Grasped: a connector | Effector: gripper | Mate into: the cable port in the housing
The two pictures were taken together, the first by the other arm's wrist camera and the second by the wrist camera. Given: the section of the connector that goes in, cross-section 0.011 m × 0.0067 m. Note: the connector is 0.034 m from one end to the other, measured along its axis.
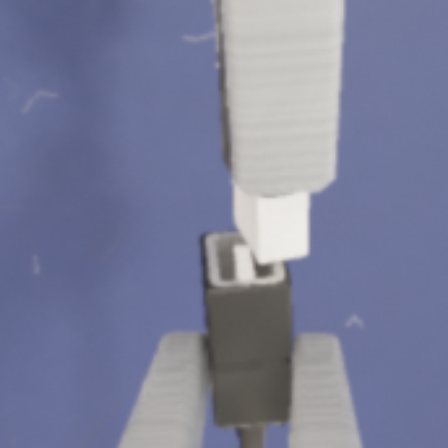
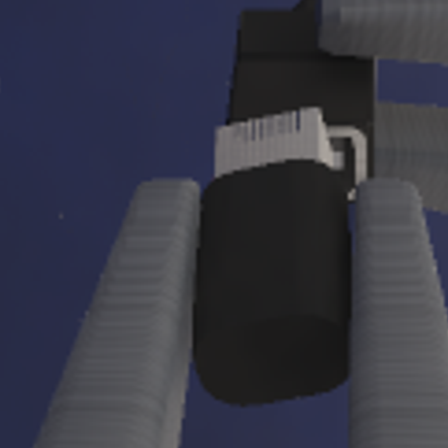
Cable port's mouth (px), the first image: [244, 257]
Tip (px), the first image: [270, 239]
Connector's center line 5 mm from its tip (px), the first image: [270, 206]
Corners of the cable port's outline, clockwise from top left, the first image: [214, 237], [266, 233], [275, 277], [220, 282]
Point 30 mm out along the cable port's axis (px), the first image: [235, 39]
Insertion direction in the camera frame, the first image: [0.06, 0.81, 0.59]
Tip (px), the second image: [274, 141]
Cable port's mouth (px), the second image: [300, 164]
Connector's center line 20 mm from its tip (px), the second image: [274, 263]
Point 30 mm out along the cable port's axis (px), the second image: [287, 357]
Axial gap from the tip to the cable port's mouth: 1 mm
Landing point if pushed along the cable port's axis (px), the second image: [275, 135]
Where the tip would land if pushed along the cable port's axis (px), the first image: [270, 245]

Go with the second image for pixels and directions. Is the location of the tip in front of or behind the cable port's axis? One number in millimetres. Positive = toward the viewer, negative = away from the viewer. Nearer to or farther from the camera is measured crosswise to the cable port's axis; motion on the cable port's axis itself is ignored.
4

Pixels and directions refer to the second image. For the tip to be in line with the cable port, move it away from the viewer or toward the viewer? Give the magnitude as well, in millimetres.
Away, 4 mm

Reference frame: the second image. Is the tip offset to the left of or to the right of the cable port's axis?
Left

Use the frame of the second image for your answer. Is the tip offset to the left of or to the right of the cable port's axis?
Left

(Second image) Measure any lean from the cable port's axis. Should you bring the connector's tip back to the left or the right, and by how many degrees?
The right, 3°

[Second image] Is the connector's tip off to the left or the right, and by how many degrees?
The left, 3°

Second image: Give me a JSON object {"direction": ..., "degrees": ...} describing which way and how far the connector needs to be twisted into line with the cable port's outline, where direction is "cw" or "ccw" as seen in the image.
{"direction": "cw", "degrees": 12}

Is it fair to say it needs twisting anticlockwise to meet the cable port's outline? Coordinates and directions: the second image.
No

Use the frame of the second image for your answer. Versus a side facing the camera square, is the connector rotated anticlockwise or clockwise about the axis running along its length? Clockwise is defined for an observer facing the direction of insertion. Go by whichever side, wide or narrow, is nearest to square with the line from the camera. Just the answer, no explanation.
Anticlockwise

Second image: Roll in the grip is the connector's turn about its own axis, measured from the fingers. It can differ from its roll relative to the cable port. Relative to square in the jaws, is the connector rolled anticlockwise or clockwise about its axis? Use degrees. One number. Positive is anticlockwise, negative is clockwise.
12
